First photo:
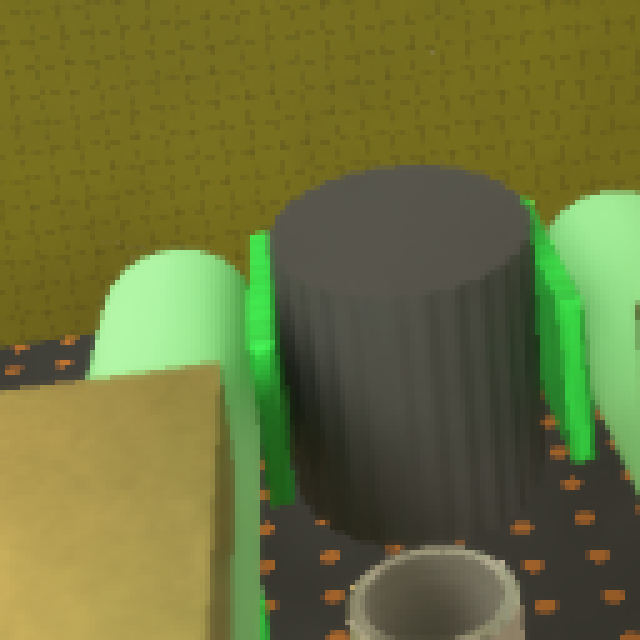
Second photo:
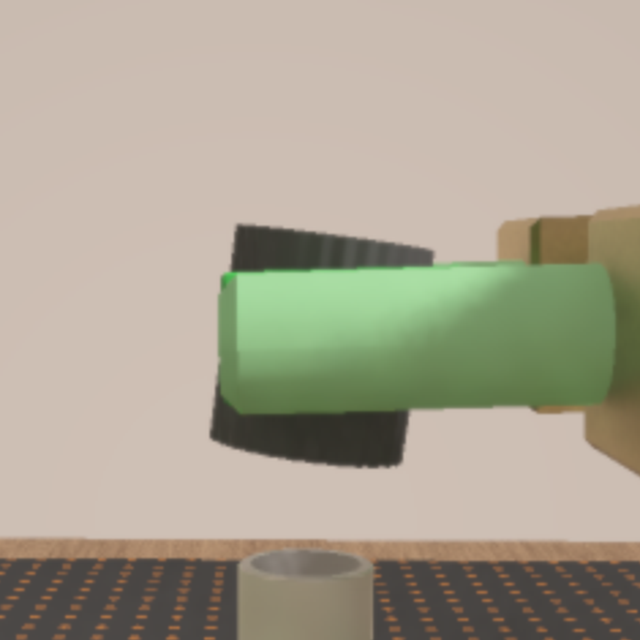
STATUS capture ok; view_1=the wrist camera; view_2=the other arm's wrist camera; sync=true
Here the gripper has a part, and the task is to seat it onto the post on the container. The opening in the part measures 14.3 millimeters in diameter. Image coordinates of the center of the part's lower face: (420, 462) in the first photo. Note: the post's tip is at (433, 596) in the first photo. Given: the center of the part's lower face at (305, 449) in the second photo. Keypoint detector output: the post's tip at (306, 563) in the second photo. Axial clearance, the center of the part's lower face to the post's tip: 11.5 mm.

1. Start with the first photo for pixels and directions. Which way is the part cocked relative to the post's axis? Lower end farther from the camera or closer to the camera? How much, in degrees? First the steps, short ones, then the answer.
If it were straight, the part would be seen about 60° from end-on
It's seen about 52° from end-on
Its rear end leans 60 - 52 = 8° closer to the camera, so its lower end points farther from the camera
So: Farther, 8°

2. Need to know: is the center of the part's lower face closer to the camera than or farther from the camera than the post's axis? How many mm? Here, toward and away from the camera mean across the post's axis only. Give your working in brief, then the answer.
The first photo: lower end at (420, 462), post at (433, 596)
The second photo: lower end at (305, 449), post at (306, 563)
Let g be the gap along the axis, d the offset away from the first photo's camera, and s the offset to the right in the first photo
s ≈ 0.2 mm
In the first photo it looks 9.5 mm out along the axis: 0.82 g + 0.57 d = 9.5
In the second photo it looks -0.2 mm across the axis (right is positive): -1.0 d + 0.02 s = -0.2
Solving: g = 11.4 mm, d = 0.2 mm
So: Farther, 0.2 mm

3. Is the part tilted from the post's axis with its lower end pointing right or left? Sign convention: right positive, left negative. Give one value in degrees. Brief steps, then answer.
Lower end at (420, 462)
20 mm back along its center line: (399, 232)
If it were straight, that would be at (393, 217)
The difference has a component of 5.0 px right
At about 13.75 px/mm, that's 5.0 / 13.75 = 0.4 mm
Its rear end leans asin(0.4 / 20) = 1° that way, so its lower end points left
So: -1
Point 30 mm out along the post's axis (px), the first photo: (393, 237)
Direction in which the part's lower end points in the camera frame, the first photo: [0.08, 0.94, 0.34]
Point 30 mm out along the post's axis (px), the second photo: (309, 256)
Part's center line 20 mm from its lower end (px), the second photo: (334, 242)
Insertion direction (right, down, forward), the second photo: [0.00, 0.98, 0.21]
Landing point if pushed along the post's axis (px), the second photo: (304, 562)
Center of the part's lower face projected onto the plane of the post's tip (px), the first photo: (435, 594)
